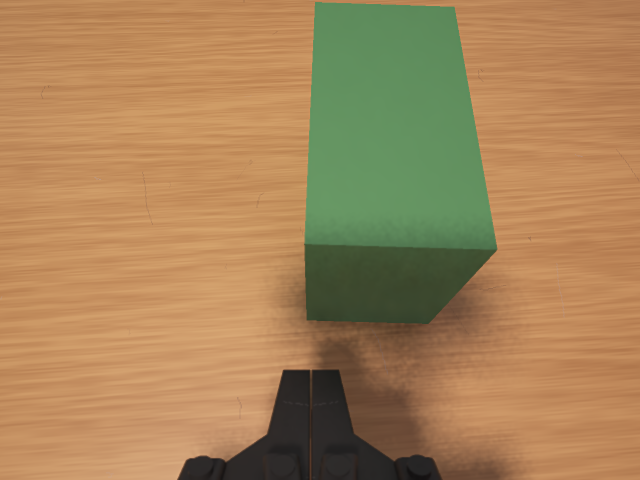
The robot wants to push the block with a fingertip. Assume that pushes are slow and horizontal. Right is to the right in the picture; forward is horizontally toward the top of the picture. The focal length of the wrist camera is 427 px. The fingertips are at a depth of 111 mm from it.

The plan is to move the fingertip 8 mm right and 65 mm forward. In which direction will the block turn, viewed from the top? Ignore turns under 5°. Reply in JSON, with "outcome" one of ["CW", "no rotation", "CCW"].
{"outcome": "CW"}

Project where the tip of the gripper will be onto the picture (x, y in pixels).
(338, 175)

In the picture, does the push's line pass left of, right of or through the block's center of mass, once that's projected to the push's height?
Left of it

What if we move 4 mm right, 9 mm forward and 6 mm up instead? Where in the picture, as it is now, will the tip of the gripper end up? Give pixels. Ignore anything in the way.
(327, 345)

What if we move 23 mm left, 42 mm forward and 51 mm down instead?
(255, 293)

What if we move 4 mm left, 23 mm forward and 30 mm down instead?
(300, 327)
